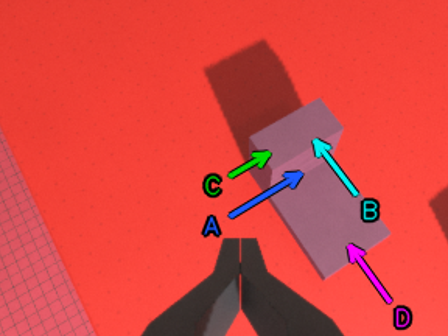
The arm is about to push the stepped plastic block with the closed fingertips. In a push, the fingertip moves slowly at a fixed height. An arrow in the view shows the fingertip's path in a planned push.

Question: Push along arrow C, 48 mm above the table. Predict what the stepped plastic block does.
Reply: It slides, and turns clockwise by about 10° (seen from above).
